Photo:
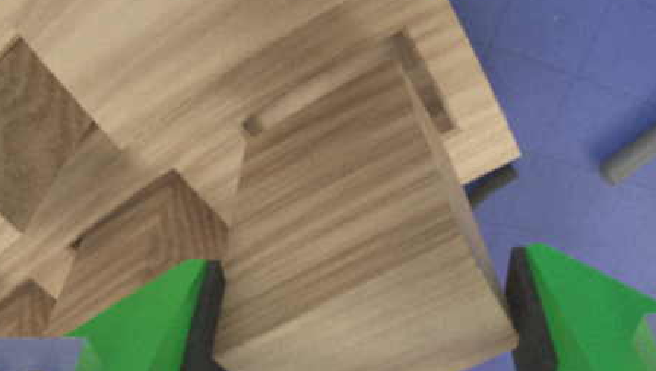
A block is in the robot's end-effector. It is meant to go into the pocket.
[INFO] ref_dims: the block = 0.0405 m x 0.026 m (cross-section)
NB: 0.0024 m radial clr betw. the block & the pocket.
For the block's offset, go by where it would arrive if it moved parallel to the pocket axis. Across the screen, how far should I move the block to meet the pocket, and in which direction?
1 mm to the right

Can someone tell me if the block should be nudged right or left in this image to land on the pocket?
It should be nudged right.

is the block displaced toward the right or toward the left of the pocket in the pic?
toward the left

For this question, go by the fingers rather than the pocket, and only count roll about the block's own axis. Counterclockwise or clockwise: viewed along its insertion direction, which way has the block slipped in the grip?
It has slipped counterclockwise in the grip.

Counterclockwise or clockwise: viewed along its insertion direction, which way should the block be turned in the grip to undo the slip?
It should be turned clockwise in the grip.

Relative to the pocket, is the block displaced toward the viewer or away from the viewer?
Away from the viewer

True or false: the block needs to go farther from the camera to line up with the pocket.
False

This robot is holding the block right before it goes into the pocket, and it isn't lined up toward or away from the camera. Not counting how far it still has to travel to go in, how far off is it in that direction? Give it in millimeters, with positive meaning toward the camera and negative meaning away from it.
-1 mm
